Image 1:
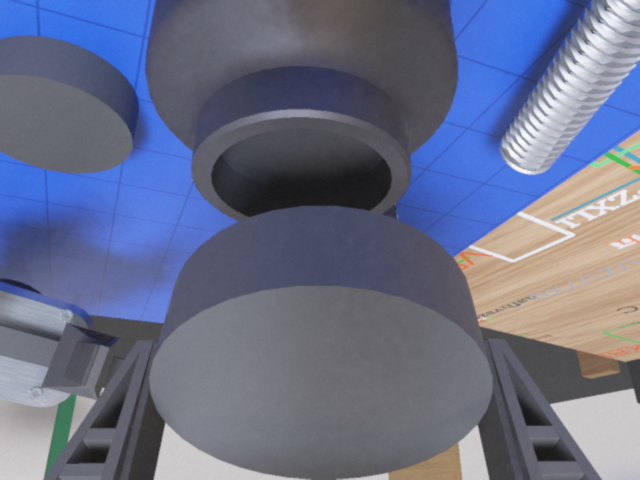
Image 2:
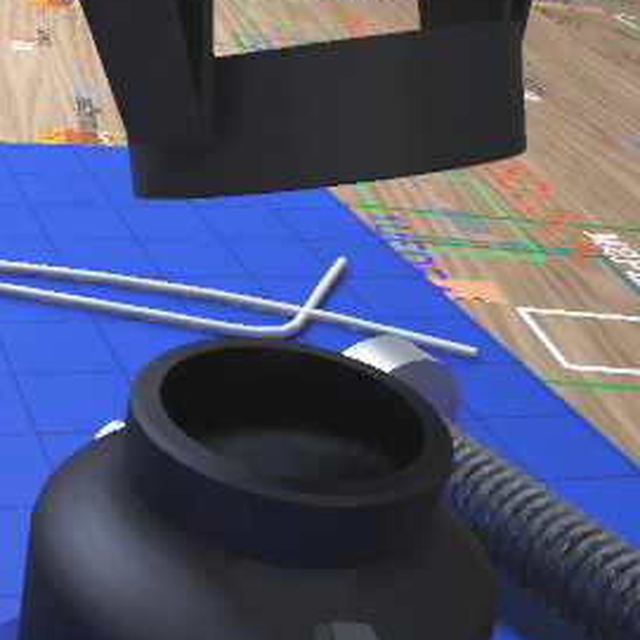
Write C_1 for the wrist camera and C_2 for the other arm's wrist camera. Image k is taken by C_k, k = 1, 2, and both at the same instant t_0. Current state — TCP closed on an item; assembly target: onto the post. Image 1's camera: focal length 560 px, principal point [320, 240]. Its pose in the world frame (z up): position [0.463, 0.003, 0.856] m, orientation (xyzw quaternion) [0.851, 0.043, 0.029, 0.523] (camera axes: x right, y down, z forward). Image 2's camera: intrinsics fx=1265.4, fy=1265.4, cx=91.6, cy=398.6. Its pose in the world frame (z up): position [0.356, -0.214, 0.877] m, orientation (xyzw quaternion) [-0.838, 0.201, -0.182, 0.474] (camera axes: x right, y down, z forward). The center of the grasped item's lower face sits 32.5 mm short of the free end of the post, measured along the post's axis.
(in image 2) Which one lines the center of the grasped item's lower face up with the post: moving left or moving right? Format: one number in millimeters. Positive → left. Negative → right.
-2.5
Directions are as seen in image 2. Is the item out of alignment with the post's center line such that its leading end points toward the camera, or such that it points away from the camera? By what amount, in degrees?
13° toward
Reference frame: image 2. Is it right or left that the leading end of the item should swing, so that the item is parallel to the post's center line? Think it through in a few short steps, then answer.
Leading end at [324, 172]
10 mm back along its center line: [317, 97]
If it were straight, that would be at [339, 100]
The difference has a component of 22.1 px left
At about 7.59 px/mm, that's 22.1 / 7.59 = 2.9 mm
Its back end leans asin(2.9 / 10) = 17° that way, so its leading end points right
Final answer: left
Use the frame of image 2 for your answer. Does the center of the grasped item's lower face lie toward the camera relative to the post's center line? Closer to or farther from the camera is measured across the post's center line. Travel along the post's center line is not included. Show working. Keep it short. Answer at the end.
Image 2: leading end at [324, 172], post at [291, 408]
Image 1: leading end at [321, 320], post at [301, 184]
Let g be the gap along the axis, d the offset away from image 2's camera, and s the offset to the right in image 2
s ≈ -2.5 mm
In image 2 it looks 32.1 mm out along the axis: 0.88 g + 0.47 d = 32.1
In image 1 it looks 23.8 mm out along the axis: 0.84 g - 0.36 d + 0.4 s = 23.8
Solving: g = 32.6 mm, d = 7.2 mm
Final answer: no
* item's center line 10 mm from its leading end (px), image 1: [320, 368]
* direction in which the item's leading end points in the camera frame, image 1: [0.01, -0.66, 0.75]
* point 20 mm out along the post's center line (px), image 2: [319, 280]
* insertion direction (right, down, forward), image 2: [-0.11, 0.87, 0.49]
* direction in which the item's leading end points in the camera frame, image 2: [0.13, 0.97, 0.22]
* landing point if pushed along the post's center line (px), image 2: [279, 382]
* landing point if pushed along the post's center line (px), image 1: [320, 167]
